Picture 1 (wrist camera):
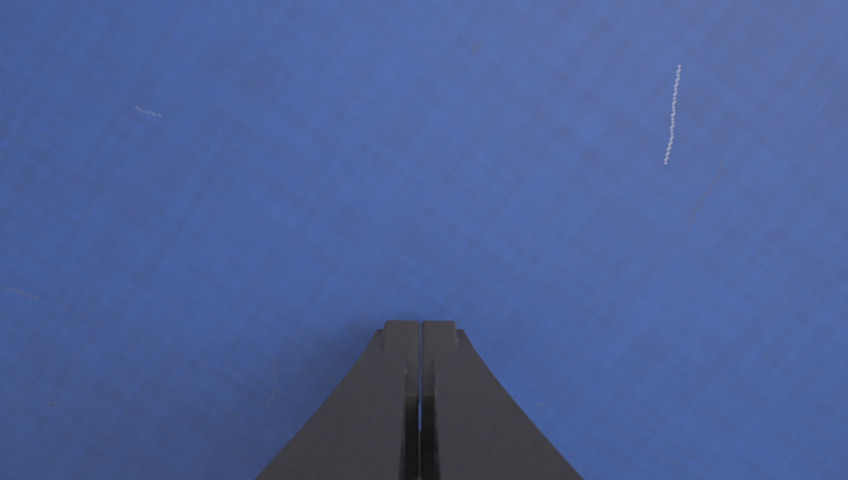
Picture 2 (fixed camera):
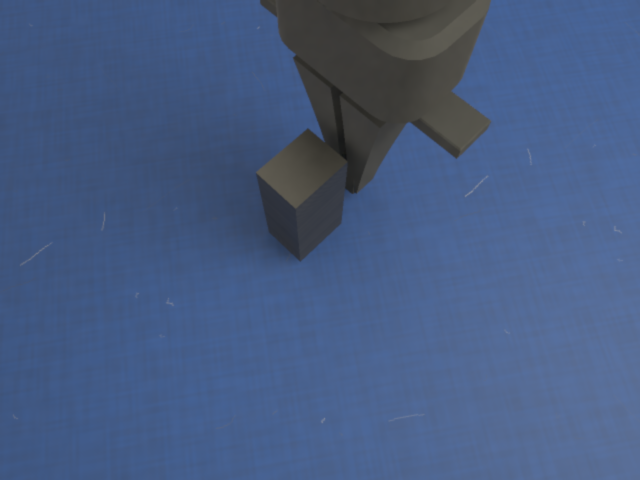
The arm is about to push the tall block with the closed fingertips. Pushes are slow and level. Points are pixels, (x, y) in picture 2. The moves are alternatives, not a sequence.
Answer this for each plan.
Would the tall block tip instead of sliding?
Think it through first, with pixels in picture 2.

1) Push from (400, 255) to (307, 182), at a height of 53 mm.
Center of mass: (303, 200)
The push is 53 mm up, and the edge of the base is 12 mm past the center of mass.
Tipping takes table friction over about 0.2, and most tables have more.
Answer: Yes

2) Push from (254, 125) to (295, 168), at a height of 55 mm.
Center of mass: (303, 200)
The push is 55 mm up, and the edge of the base is 12 mm past the center of mass.
Tipping takes table friction over about 0.2, and most tables have more.
Answer: Yes
